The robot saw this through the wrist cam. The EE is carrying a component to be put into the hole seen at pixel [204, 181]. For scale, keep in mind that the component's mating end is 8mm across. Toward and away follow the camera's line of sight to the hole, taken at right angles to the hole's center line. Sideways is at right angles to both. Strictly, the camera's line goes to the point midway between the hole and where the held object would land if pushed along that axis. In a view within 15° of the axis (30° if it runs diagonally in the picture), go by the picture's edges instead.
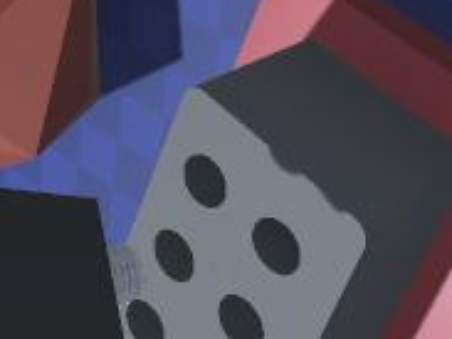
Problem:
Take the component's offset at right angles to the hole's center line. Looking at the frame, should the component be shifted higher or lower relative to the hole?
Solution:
Higher

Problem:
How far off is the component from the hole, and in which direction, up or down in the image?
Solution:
6 mm down

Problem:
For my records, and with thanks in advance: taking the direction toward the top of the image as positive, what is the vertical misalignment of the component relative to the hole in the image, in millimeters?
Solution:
-6 mm

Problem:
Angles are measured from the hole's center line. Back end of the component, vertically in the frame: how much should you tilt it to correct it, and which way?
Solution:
9°, down

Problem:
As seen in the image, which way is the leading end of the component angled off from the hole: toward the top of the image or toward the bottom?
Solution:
bottom

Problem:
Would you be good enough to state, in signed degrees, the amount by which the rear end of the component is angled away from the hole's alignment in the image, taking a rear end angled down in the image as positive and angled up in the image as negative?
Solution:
-9°

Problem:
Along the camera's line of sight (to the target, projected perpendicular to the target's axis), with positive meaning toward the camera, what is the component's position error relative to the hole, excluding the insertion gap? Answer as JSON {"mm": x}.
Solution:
{"mm": 5}

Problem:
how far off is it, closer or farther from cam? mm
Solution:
closer, 5 mm
